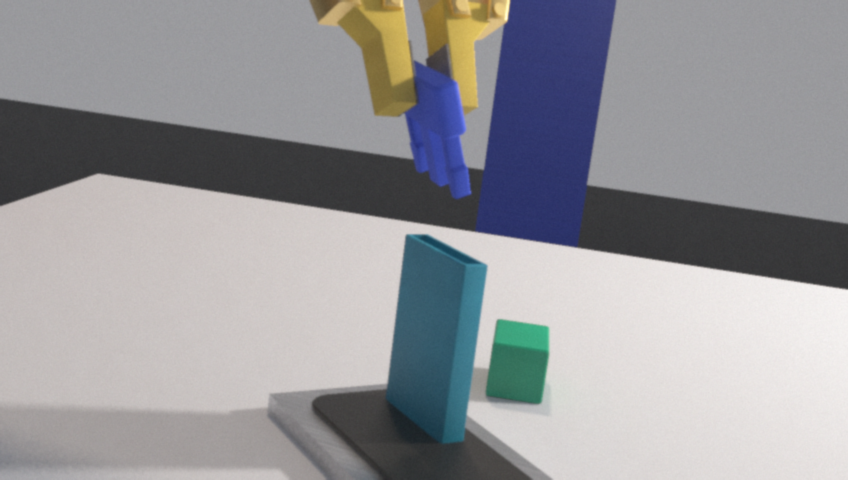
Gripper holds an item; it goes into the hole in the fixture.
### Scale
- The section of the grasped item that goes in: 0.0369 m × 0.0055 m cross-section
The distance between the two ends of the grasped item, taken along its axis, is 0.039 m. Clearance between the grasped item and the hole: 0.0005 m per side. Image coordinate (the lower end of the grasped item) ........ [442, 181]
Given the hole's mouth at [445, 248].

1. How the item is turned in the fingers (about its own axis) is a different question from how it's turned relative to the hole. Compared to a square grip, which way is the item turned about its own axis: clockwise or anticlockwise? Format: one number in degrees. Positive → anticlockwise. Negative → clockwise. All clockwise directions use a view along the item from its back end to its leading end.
-6

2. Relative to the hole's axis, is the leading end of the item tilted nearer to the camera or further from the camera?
Further

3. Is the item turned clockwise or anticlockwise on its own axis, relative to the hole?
Clockwise

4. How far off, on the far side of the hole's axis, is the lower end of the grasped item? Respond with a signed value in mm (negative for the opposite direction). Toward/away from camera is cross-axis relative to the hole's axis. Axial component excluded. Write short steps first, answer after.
Leading end at [442, 181], hole at [445, 248]
Gap along the axis ≈ 23.1 mm
Pushed straight in, it lands at [433, 247]
Its miss has a component of 0.7 px nearer to the camera
Scale that way ≈ 0.68 px/mm
Offset = 0.7 / 0.68 = 1.0 mm
Answer: -1.0

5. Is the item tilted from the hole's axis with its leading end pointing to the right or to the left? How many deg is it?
17° right
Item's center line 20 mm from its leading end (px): [431, 126]
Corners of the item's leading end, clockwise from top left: [415, 170], [430, 165], [471, 193], [456, 199]
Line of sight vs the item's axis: 67°
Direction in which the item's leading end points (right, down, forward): [0.19, 0.88, 0.44]
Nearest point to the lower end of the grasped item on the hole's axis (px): [453, 182]
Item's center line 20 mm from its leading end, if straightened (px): [450, 122]
